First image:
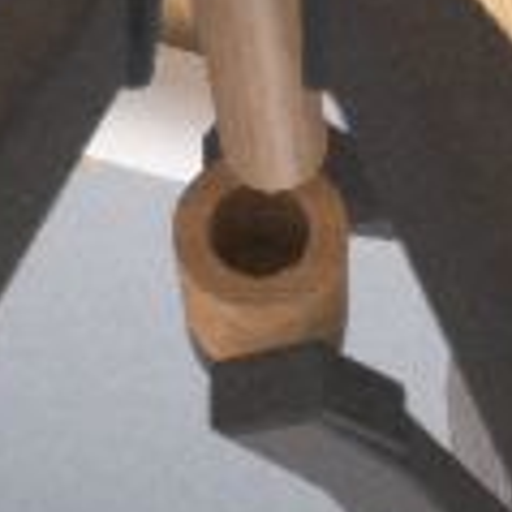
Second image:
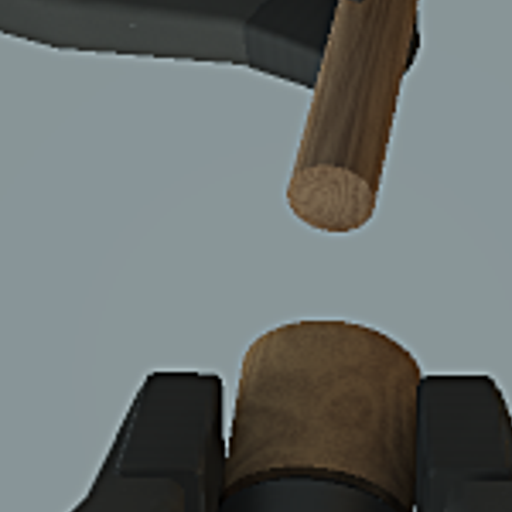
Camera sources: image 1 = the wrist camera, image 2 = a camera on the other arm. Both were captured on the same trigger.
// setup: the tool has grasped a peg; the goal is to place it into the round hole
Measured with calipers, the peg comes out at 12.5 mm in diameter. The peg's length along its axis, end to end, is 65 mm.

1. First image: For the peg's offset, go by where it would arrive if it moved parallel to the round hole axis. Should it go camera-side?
No.
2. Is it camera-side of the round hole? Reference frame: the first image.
Yes.
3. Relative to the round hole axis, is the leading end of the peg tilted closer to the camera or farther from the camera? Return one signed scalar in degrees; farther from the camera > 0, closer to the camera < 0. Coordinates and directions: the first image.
-4
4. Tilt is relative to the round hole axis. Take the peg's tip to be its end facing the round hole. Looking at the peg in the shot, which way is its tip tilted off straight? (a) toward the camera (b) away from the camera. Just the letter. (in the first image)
a
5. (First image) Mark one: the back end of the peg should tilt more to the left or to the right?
right
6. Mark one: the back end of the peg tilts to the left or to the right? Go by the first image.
left
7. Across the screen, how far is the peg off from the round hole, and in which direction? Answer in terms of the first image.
2.7 mm to the right
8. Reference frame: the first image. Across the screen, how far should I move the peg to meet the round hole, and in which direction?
2.7 mm to the left
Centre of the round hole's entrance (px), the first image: x=259, y=227
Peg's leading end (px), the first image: x=274, y=144
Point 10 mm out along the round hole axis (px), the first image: x=256, y=193
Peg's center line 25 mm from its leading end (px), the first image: x=255, y=22
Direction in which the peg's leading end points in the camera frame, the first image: [0.12, 0.66, 0.75]
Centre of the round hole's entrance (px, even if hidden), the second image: x=332, y=375
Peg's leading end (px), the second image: x=330, y=199
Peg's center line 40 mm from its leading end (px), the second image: x=372, y=29
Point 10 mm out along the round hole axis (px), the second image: x=339, y=316
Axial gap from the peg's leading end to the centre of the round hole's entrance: 28.8 mm
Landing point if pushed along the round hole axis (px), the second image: x=308, y=361
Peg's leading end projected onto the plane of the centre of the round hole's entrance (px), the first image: x=280, y=247
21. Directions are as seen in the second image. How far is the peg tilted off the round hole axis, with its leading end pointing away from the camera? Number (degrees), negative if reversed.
-3
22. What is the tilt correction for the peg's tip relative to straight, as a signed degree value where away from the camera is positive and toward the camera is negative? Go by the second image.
+3°
